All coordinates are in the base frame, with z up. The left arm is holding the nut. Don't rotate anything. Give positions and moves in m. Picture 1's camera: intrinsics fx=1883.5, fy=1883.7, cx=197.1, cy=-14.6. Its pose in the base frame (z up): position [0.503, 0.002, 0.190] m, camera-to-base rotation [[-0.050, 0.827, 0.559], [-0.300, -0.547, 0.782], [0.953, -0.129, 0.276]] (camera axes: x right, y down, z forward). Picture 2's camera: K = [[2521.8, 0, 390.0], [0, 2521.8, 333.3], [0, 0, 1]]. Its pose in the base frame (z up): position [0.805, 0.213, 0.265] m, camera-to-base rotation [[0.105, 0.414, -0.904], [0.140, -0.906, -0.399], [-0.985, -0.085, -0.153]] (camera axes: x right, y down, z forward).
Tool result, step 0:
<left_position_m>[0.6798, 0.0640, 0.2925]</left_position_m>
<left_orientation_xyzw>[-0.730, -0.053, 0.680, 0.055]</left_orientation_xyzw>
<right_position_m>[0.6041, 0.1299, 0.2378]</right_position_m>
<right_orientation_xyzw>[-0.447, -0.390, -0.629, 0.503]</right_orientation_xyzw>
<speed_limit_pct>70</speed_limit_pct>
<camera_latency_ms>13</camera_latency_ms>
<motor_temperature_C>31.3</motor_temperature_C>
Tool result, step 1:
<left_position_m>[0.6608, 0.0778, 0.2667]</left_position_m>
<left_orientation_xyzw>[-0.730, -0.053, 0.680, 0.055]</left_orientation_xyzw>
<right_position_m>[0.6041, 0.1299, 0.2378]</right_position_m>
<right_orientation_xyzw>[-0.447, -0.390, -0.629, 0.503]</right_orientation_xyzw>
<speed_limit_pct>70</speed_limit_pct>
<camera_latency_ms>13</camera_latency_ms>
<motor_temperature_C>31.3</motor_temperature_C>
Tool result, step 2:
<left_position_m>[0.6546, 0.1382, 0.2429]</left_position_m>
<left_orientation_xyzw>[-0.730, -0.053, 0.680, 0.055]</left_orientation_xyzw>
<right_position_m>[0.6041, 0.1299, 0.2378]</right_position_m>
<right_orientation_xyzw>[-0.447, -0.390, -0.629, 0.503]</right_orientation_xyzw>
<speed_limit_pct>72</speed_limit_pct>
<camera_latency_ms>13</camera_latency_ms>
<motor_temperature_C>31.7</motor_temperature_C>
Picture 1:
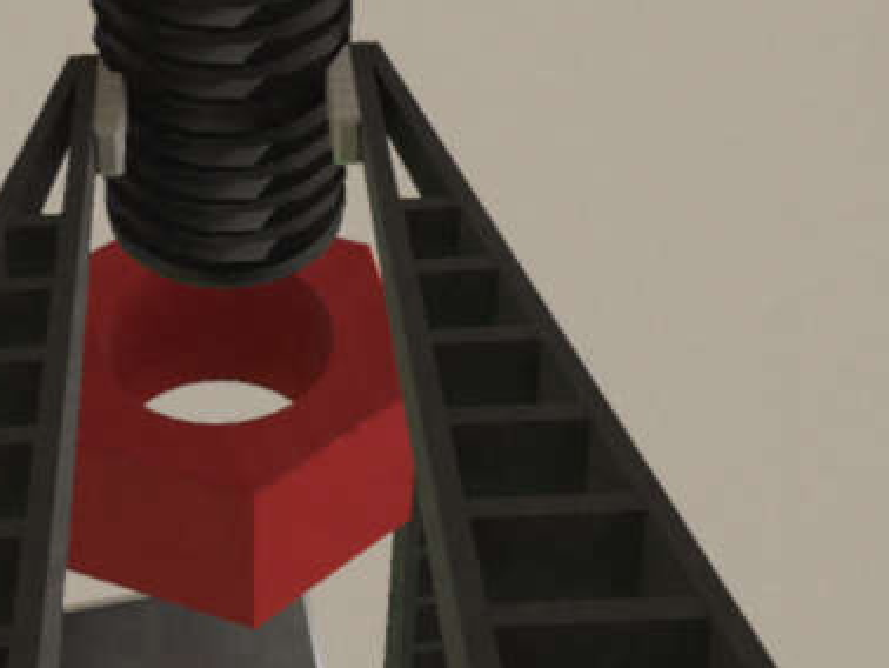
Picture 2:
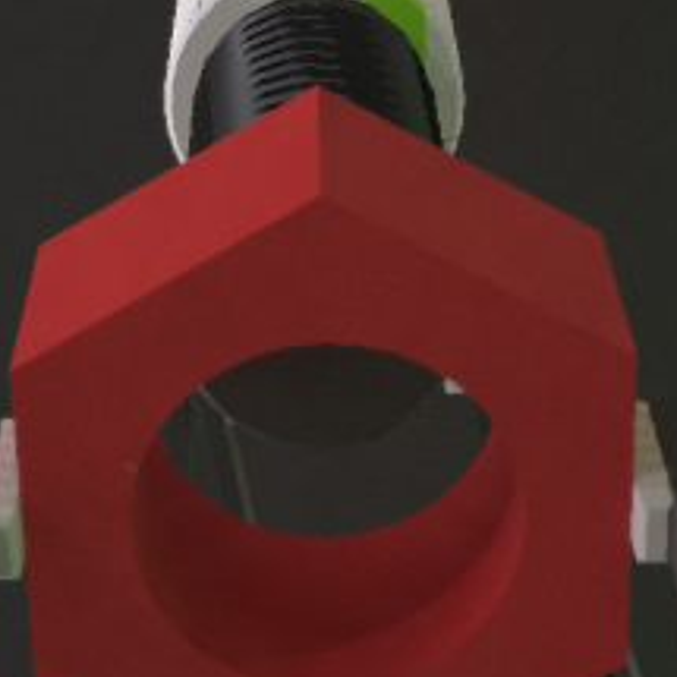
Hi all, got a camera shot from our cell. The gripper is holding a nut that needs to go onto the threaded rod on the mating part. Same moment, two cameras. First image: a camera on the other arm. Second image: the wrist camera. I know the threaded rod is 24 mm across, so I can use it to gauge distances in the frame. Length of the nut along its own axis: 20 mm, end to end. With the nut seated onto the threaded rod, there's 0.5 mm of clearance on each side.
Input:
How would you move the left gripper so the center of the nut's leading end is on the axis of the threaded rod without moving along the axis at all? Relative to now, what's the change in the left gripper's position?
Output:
[0.0000, -0.0052, -0.0005]
